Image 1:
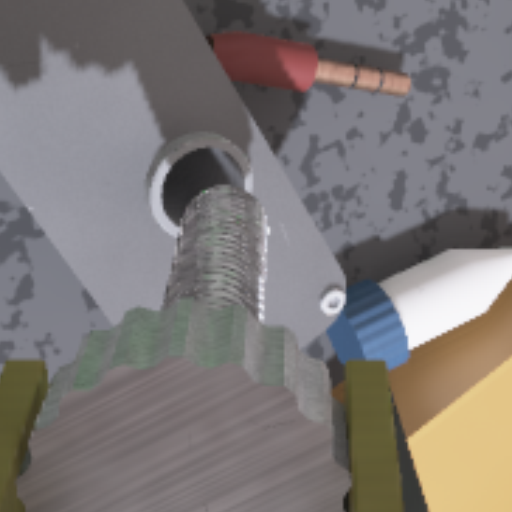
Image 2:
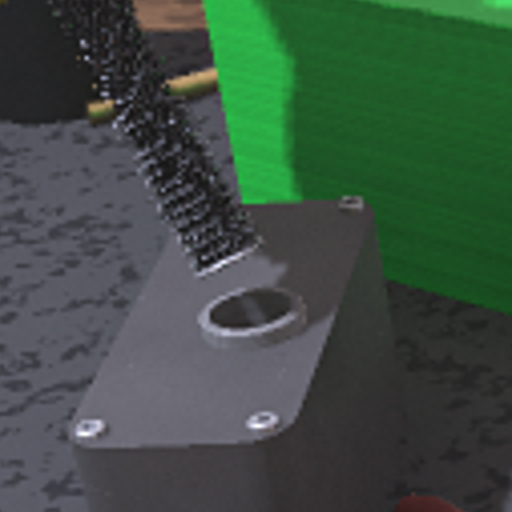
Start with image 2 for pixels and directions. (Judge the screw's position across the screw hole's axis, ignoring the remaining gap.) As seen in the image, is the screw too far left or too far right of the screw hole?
Too far left
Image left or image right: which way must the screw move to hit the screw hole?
Image right
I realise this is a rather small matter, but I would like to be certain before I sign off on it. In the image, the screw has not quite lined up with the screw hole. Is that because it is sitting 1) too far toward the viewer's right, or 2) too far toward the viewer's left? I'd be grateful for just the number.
2
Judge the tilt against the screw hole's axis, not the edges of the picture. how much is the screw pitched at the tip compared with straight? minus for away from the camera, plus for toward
+19.1°
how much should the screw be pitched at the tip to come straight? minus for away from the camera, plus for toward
-19.1°
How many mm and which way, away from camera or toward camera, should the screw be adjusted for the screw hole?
1.4 mm away from the camera.
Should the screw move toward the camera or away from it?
away
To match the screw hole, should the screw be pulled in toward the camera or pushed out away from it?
Pushed out
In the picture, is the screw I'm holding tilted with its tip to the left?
No
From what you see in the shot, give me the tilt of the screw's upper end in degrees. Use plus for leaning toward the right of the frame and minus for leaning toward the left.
-17.4°
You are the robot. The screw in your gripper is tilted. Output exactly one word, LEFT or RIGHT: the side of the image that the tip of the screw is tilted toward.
RIGHT
